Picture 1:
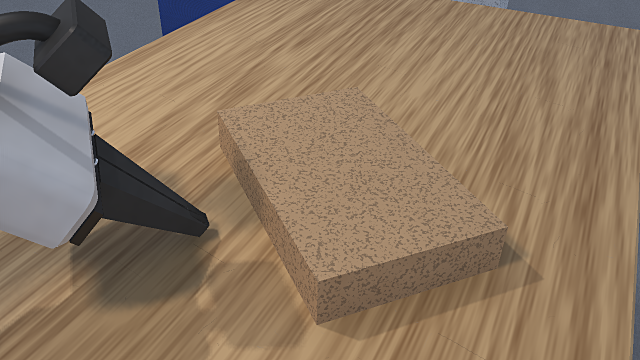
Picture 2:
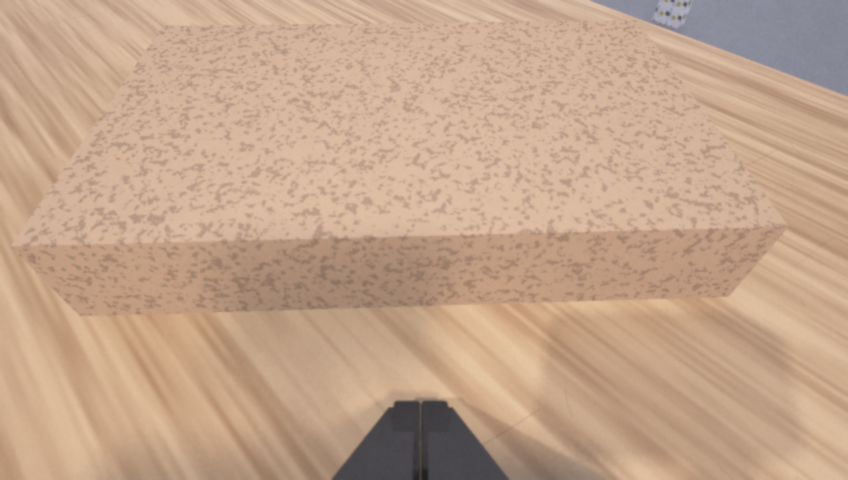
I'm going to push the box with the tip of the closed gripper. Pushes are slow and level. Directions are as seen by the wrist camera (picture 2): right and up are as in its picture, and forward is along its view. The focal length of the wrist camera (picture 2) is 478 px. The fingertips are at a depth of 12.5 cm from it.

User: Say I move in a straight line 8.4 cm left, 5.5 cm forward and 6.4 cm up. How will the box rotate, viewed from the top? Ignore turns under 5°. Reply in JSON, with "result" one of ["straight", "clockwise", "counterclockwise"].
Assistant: {"result": "clockwise"}

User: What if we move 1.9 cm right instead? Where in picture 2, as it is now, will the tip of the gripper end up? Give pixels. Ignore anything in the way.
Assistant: [491, 421]

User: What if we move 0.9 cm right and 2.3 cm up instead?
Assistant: [453, 333]
